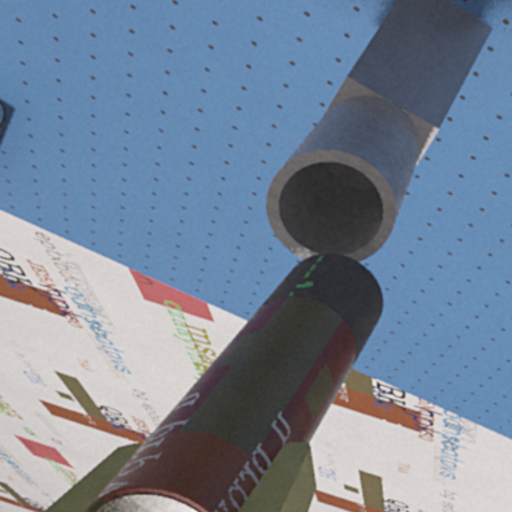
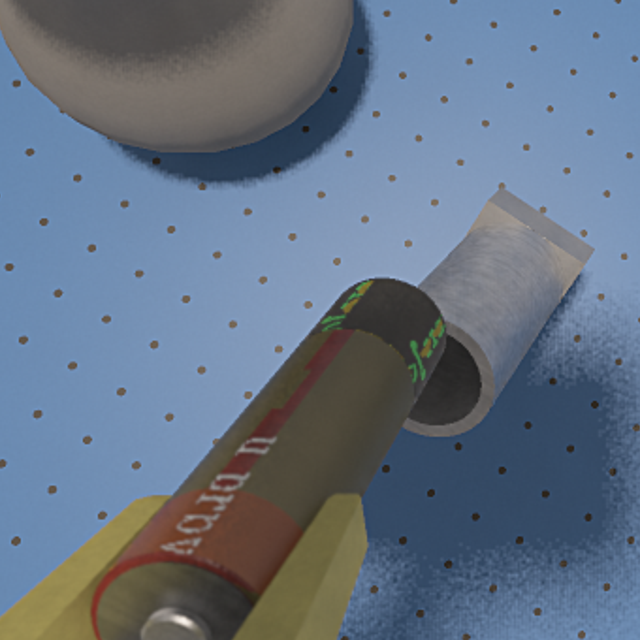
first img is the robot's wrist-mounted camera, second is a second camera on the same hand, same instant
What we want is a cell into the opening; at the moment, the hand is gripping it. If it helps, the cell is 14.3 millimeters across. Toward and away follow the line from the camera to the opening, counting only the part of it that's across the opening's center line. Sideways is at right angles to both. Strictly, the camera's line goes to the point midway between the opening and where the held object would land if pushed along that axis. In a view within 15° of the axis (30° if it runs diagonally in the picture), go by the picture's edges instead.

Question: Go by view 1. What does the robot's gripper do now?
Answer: Swing the cell's tail end 6° right and 4° toward the camera, pivoting on its leading end. Move the cell 6.0 mm left and 9.1 mm toward the camera. Then guide it straight in.
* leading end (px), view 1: (334, 297)
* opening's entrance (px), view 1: (331, 209)
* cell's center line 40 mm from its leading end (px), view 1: (206, 480)
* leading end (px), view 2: (389, 328)
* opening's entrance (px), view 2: (427, 377)
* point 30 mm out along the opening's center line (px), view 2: (312, 521)
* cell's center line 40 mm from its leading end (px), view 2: (240, 545)
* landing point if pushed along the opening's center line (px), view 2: (413, 303)
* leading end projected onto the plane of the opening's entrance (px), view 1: (344, 275)
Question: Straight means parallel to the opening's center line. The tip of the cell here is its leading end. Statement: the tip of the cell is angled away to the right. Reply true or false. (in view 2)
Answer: false
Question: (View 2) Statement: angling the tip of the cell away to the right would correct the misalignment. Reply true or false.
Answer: true
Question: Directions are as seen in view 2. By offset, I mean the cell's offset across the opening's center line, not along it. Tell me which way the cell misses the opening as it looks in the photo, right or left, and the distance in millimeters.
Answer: Left, 7.7 millimeters
